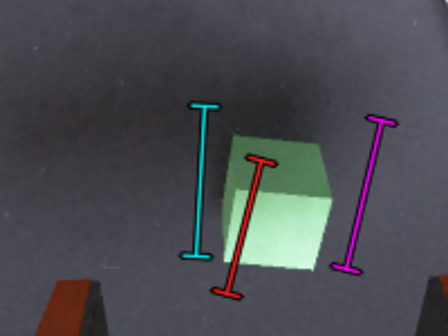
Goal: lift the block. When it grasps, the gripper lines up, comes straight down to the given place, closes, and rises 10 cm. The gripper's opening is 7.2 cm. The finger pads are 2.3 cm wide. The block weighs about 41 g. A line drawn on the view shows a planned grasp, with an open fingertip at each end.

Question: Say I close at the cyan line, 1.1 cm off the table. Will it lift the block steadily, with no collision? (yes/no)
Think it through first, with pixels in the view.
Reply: Open fingertips: [196, 256] and [204, 106]
Way in: clear.
The fingers overlap it by 2.8 cm from their tips.
They meet a corner or a slope.
That's too steep for friction to hold.
Answer: no
